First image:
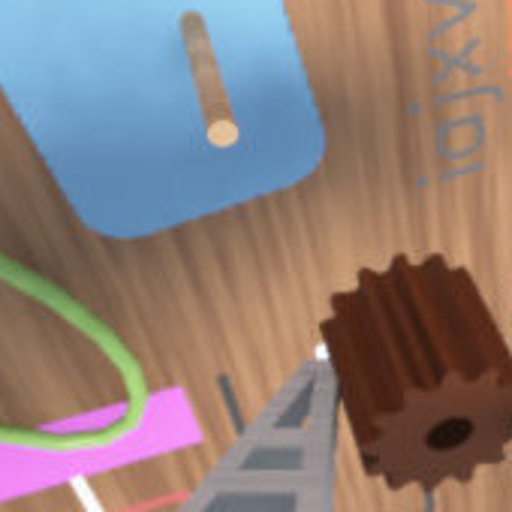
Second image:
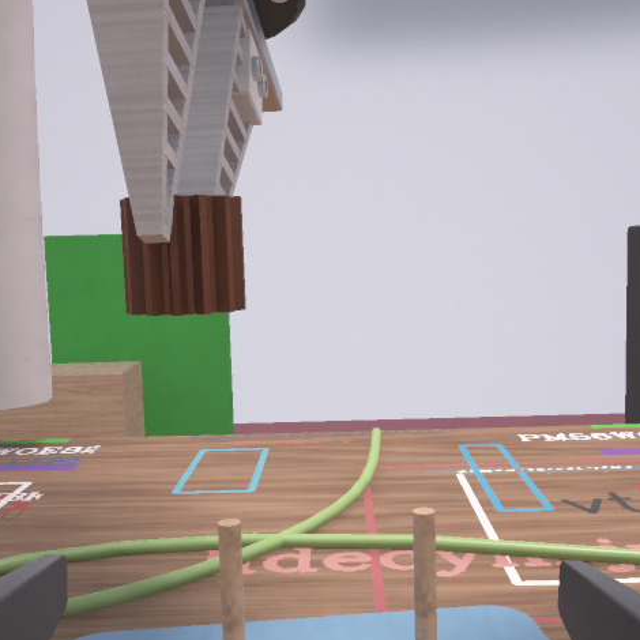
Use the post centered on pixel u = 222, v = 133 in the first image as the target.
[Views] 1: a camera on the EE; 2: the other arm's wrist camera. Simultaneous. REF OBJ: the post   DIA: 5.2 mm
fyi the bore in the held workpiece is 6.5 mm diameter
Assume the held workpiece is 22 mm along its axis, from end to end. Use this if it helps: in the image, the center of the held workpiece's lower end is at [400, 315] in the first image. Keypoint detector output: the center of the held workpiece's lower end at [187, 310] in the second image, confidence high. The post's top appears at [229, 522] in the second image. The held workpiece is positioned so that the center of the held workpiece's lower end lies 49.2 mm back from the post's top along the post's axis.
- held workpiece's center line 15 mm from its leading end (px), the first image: [432, 393]
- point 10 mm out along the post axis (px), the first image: [232, 166]
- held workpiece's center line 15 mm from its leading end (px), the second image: [183, 234]
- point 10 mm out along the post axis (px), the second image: [227, 479]
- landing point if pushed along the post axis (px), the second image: [198, 550]
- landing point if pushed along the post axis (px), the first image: [322, 129]
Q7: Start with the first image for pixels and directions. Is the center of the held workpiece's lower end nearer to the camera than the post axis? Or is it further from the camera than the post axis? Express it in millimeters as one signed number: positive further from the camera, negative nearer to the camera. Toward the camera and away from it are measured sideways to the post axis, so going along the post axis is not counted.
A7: 5.6
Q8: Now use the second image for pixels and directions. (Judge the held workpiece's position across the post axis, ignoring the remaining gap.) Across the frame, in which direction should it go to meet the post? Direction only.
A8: right
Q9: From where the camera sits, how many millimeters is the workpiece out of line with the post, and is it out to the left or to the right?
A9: 6.8 mm, to the left
